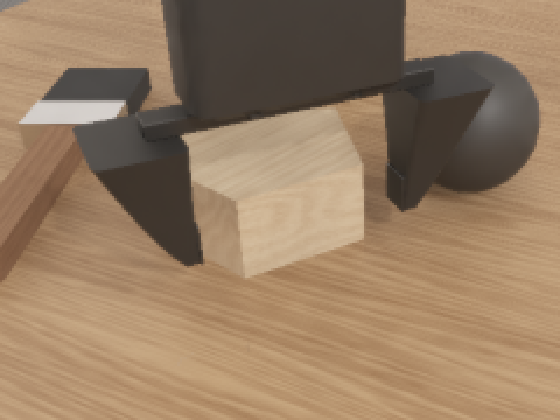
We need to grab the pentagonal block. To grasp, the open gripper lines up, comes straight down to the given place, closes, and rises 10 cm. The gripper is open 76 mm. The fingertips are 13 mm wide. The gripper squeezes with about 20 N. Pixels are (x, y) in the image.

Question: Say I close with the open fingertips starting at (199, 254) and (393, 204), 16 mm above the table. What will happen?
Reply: It's held firmly, and lifts cleanly.
